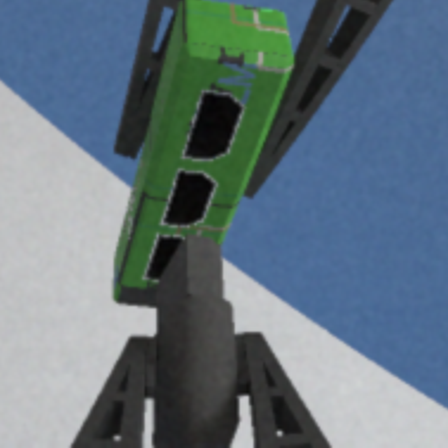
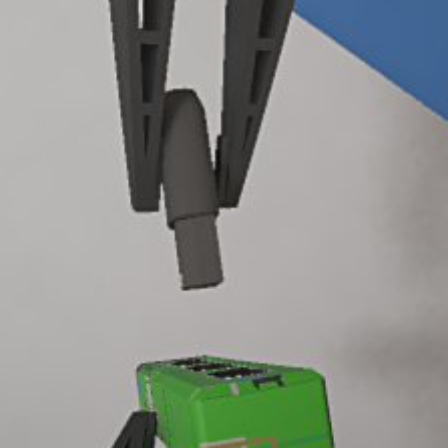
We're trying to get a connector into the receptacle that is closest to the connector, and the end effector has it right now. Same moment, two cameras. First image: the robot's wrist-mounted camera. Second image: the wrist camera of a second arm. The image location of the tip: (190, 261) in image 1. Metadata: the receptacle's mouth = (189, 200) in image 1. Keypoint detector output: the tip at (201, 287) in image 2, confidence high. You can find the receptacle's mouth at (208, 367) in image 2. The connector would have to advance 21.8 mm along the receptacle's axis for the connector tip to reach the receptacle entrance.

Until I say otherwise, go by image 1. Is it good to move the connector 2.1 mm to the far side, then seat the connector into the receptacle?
No. Roll the connector 7.3 deg counterclockwise, as seen from its tail end. Then make that move, and push it straight in.
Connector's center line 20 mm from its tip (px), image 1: (192, 330)
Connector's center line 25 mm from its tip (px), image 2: (189, 196)
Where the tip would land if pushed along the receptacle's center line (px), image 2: (212, 367)
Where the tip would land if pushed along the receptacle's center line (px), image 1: (188, 195)
